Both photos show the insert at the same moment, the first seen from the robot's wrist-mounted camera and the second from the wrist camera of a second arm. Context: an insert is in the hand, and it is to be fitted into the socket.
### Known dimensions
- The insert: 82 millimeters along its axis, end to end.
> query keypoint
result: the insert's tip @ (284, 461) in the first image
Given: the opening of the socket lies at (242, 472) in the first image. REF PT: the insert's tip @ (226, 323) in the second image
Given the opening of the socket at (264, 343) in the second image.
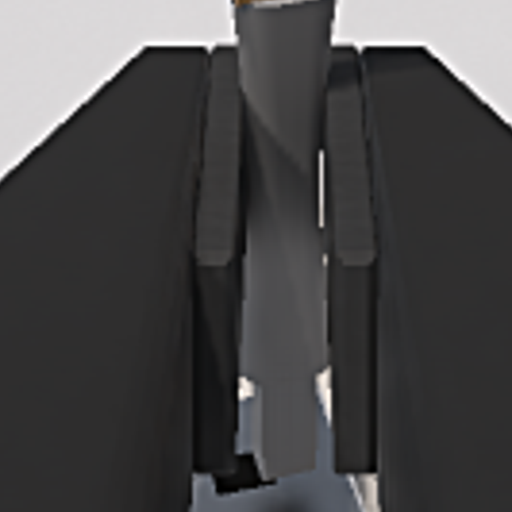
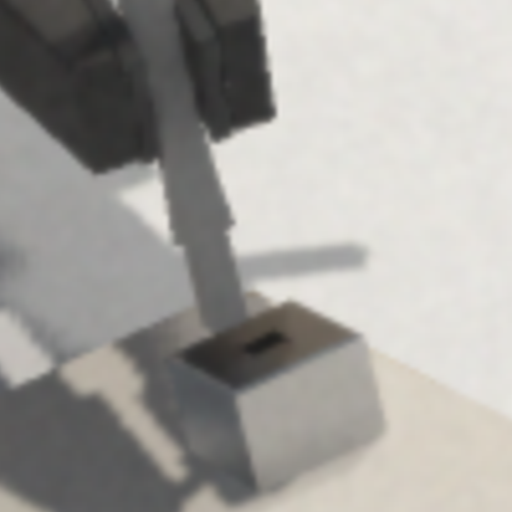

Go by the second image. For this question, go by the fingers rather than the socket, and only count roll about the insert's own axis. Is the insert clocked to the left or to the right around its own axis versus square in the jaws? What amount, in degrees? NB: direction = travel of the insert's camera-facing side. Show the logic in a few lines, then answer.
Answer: Across its tip, its midline runs from (210, 331) to (242, 316)
Square in the fingers, that would run from (207, 329) to (244, 317)
So it's rolled about 16° to the right
Answer: 16° right
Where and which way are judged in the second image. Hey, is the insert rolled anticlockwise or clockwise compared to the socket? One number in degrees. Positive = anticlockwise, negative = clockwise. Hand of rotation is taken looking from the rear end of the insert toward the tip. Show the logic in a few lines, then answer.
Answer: Across its tip, its midline runs from (210, 331) to (242, 316)
Matched to the socket, that would run from (209, 331) to (242, 316)
So it's rolled about 1° anticlockwise
Answer: 1
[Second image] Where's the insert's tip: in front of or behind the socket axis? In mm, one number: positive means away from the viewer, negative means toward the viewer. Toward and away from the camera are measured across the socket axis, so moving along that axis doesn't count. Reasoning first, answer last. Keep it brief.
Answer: The second image: tip at (226, 323), socket at (264, 343)
The first image: tip at (284, 461), socket at (242, 472)
Let g be the gap along the axis, d the offset away from the second image's camera, and s the offset to the right in the second image
s ≈ -3.0 mm
In the second image it looks 2.7 mm out along the axis: 0.91 g + 0.42 d = 2.7
In the first image it looks 0.6 mm out along the axis: 0.65 g - 0.74 d + 0.15 s = 0.6
Solving: g = 2.6 mm, d = 0.8 mm
Answer: 0.8
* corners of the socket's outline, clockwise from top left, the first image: (207, 460), (266, 448), (278, 483), (217, 496)
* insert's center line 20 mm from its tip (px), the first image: (284, 237)
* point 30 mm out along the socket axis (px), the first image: (237, 129)
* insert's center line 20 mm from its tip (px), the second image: (178, 130)
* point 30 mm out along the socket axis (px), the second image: (192, 51)
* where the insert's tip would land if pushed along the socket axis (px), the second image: (232, 347)
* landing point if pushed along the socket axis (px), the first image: (284, 487)
